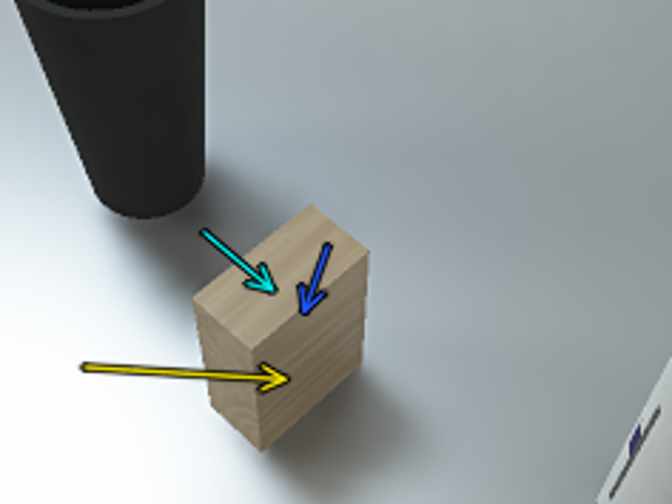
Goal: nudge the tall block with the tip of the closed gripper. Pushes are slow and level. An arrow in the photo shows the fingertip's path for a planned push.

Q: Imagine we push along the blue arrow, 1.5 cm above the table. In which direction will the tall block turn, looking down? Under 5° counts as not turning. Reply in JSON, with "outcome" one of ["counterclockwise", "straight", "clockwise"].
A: {"outcome": "straight"}
